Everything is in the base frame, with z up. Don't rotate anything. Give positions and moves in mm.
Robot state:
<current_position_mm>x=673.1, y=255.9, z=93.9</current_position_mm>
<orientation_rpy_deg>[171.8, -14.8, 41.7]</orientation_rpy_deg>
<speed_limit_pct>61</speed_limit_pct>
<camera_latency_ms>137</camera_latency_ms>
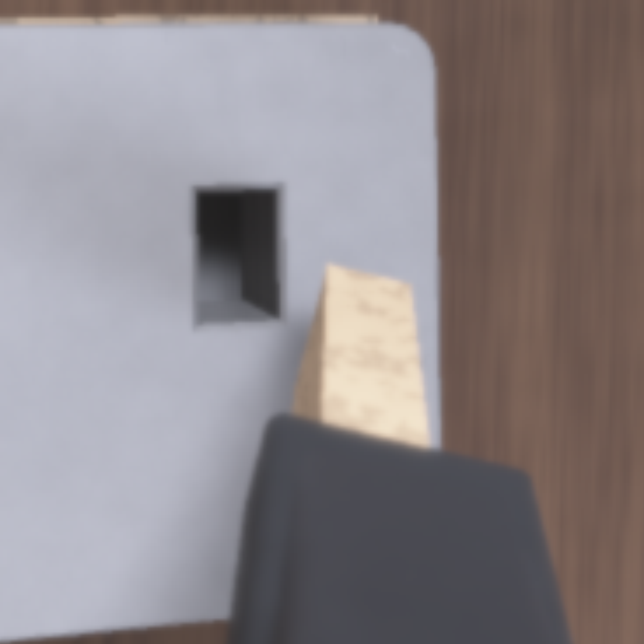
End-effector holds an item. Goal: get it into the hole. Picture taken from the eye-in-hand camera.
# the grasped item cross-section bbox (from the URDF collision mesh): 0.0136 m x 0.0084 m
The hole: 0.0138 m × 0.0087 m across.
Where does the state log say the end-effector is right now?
x=673.1, y=255.9, z=93.9
